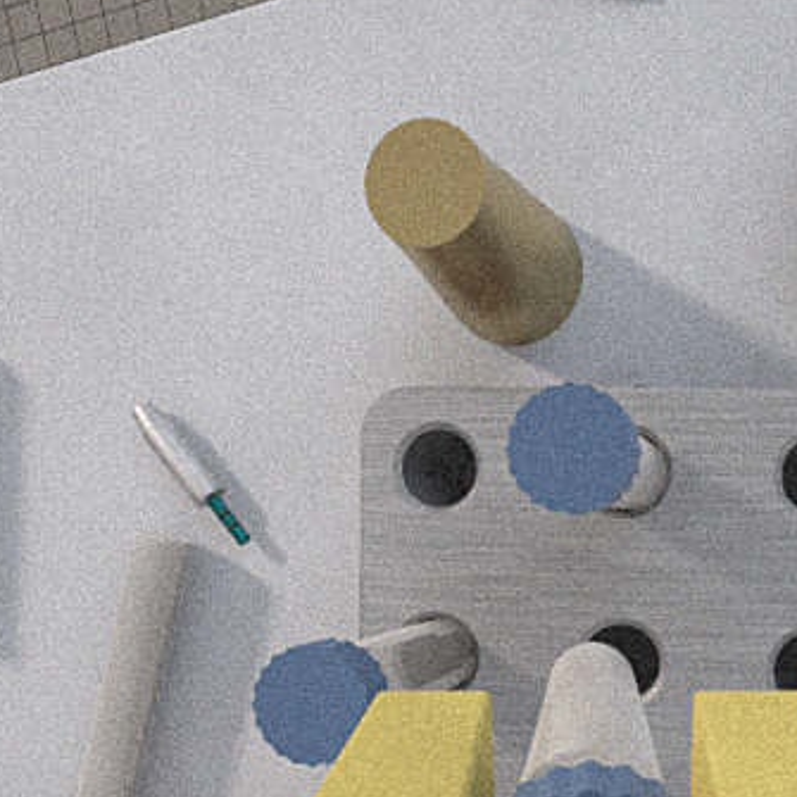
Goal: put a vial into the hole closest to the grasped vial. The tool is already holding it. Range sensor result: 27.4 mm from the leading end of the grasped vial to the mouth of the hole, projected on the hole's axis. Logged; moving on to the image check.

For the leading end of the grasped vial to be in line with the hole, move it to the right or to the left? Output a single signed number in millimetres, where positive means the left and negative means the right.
-1.1

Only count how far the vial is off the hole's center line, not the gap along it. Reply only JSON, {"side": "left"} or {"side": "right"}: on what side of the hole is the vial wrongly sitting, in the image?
{"side": "left"}

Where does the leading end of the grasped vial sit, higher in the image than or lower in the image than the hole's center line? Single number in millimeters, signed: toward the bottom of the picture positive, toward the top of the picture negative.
-0.2

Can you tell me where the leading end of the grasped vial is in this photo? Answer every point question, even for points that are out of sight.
(592, 683)

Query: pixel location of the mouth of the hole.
(620, 664)

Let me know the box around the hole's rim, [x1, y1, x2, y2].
[581, 624, 659, 703]

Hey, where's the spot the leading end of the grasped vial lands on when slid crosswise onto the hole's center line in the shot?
(598, 685)

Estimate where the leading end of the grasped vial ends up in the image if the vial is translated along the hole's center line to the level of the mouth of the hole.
(614, 663)

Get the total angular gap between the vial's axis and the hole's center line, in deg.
9
